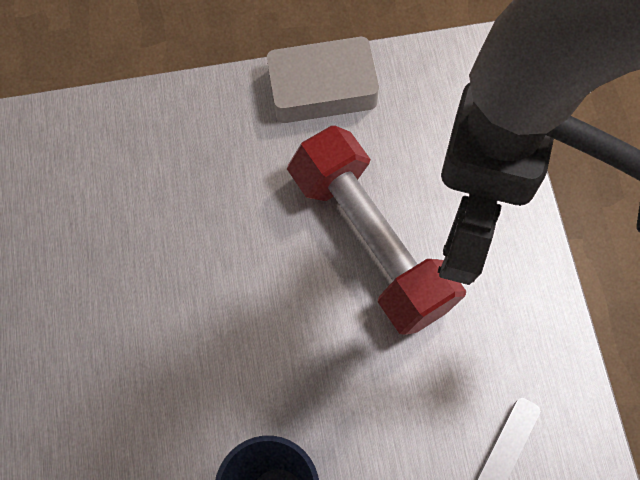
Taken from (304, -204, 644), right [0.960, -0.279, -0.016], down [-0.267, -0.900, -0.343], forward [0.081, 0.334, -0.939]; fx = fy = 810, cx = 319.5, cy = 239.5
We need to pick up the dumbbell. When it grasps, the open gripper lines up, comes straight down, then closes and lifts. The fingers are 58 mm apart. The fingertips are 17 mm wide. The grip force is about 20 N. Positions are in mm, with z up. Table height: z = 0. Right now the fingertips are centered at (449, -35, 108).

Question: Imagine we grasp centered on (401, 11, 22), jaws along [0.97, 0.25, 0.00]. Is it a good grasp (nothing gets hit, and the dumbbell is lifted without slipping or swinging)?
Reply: Yes.
